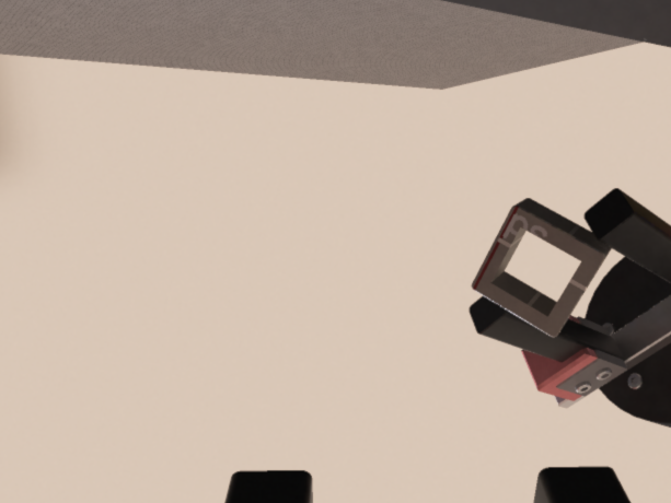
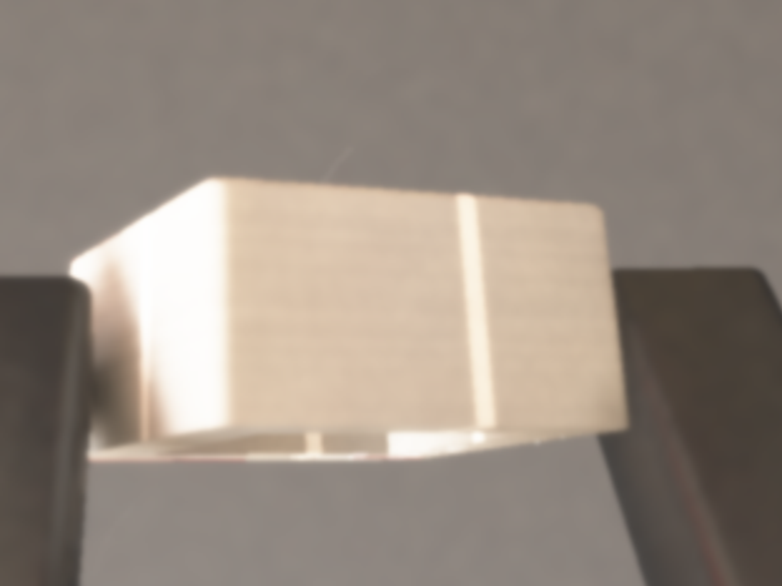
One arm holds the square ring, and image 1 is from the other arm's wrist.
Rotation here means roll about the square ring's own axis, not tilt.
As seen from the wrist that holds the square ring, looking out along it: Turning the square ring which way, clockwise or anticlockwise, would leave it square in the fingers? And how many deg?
Anticlockwise, 21 degrees
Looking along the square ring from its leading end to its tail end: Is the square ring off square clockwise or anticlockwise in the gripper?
Anticlockwise
